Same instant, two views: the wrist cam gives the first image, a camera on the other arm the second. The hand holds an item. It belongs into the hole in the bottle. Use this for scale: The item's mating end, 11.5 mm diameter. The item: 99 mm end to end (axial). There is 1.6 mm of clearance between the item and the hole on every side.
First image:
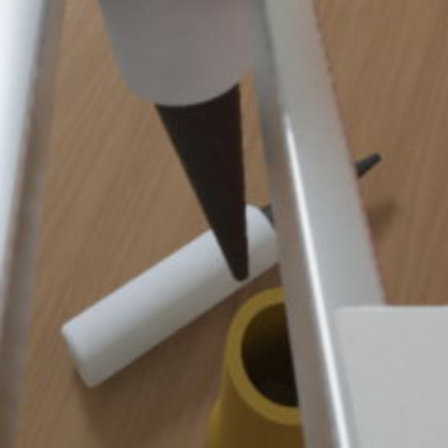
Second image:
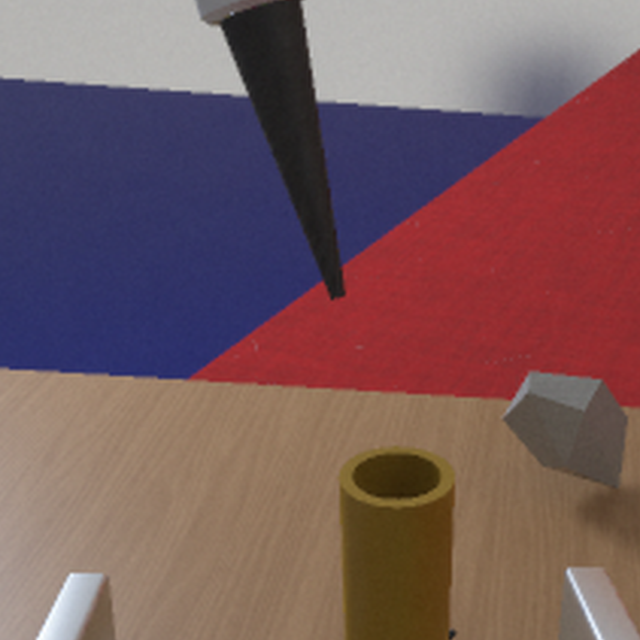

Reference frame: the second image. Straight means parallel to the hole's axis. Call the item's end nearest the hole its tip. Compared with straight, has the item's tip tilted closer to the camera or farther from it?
Closer to the camera.

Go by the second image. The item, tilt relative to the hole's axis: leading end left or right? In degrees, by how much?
Right, 14 deg

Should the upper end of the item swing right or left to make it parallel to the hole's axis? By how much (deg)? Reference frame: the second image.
Right, 14 deg

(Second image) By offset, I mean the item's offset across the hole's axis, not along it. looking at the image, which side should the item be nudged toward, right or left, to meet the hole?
right

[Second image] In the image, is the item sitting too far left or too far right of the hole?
Left

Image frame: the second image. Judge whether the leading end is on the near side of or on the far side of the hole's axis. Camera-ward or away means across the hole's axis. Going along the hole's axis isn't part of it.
Near side

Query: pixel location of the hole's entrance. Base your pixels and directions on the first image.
[289, 353]

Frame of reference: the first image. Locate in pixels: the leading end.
[240, 273]

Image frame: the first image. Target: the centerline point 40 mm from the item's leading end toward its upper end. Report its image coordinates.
[187, 54]

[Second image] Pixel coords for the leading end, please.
[338, 297]

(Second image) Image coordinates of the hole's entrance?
[396, 475]

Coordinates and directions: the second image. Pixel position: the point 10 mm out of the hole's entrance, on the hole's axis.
[397, 422]

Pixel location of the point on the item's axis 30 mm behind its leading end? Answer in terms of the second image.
[280, 85]

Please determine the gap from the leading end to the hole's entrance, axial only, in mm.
32.4 mm

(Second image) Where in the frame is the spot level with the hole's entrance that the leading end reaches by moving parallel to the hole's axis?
[344, 484]

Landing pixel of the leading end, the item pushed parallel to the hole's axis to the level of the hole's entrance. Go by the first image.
[230, 355]

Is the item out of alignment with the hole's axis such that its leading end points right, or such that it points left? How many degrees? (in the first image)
Right, 14 deg

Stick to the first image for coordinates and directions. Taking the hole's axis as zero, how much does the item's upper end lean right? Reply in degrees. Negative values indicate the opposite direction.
-14
